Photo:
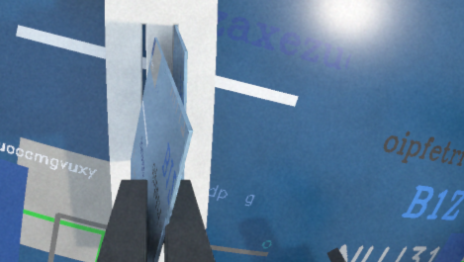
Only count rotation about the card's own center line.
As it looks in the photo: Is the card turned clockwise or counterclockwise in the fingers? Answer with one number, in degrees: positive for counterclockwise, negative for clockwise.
-11
